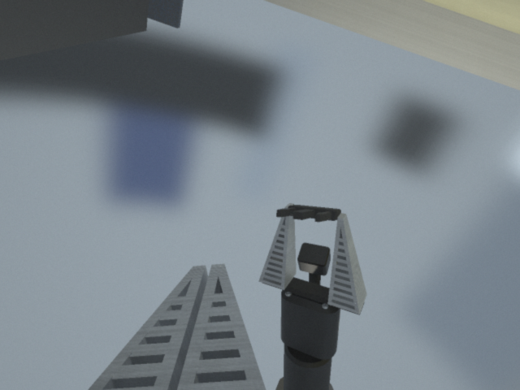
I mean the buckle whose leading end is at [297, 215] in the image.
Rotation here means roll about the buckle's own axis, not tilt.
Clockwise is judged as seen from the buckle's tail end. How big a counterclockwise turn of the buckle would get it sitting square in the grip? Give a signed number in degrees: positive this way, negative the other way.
5
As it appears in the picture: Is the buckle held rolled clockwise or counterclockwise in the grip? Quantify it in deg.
Counterclockwise, 5 degrees
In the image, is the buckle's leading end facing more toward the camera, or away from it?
Toward
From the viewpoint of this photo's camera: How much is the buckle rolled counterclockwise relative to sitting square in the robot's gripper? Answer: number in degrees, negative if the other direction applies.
5
